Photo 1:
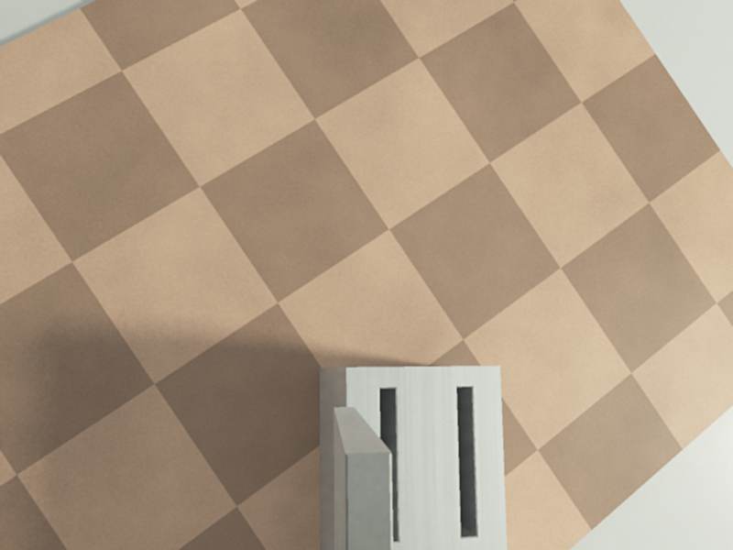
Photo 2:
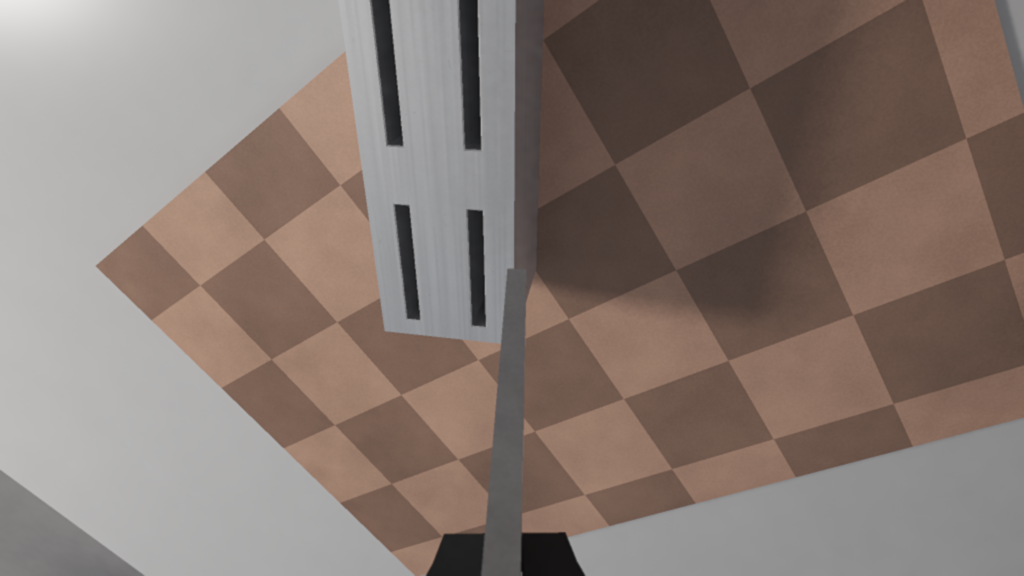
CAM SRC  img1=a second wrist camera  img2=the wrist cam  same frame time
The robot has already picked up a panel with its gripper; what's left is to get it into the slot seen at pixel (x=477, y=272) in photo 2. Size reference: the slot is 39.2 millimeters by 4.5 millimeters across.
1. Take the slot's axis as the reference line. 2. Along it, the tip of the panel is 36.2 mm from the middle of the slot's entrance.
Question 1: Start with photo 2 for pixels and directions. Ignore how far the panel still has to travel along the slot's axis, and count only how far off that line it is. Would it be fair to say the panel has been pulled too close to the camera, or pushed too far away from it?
pulled

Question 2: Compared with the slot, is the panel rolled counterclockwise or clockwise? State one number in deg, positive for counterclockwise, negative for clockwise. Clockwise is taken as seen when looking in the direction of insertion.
0.1

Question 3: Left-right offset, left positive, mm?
-16.3 mm

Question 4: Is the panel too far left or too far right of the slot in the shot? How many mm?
Right, 16.3 mm

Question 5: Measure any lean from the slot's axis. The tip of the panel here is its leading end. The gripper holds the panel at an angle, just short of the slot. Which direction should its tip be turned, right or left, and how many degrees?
Right, 7.9 degrees

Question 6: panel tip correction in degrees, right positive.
7.9

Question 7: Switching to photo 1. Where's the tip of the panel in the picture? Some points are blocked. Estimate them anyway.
[344, 504]

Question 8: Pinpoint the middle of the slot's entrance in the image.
[388, 464]

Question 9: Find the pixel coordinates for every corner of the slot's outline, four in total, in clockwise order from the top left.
[379, 388], [396, 388], [398, 541], [381, 542]

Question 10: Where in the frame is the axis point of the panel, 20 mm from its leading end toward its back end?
[348, 527]

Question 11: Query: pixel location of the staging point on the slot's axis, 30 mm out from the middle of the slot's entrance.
[421, 483]

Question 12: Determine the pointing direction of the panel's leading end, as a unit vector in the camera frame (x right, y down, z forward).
[-0.06, 0.14, 0.99]

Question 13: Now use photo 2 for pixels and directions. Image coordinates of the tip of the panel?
[516, 341]

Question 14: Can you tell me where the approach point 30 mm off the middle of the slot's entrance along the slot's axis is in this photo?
[449, 327]

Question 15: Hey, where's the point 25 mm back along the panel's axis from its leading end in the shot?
[513, 416]

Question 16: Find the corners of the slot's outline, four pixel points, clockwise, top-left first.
[467, 209], [482, 211], [485, 327], [471, 326]

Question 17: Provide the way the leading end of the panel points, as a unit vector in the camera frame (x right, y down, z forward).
[0.04, -0.51, 0.86]

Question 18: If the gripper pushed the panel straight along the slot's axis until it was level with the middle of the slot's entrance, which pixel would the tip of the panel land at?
[537, 270]

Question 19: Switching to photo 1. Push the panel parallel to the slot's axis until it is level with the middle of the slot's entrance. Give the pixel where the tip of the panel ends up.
[320, 476]
